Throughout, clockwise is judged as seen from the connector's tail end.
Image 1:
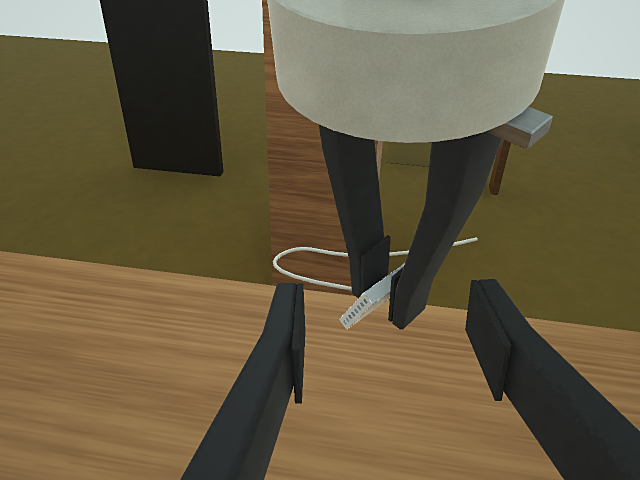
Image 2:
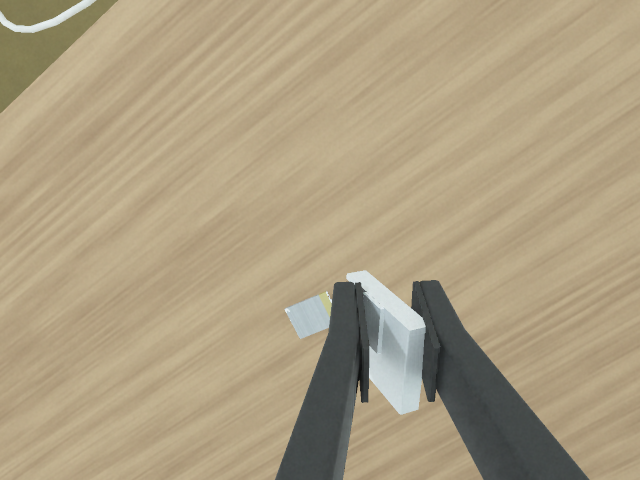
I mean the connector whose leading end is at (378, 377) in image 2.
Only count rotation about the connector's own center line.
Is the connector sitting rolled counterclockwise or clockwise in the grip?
counterclockwise

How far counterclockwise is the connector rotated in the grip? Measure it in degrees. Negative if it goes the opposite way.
24
